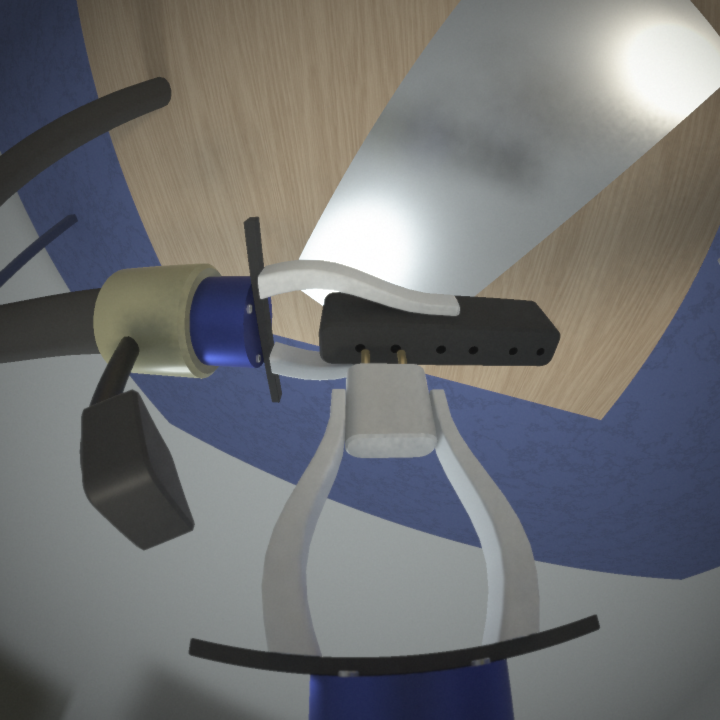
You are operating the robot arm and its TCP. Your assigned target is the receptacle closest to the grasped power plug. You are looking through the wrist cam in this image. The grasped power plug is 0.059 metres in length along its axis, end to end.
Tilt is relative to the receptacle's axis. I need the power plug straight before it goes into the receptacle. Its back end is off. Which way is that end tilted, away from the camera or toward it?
Away from the camera.
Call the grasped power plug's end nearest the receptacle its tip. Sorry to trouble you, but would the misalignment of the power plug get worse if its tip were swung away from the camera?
No
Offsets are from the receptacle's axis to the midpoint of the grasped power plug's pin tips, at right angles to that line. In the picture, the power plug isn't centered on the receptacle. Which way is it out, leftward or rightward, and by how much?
Rightward, 2.7 mm
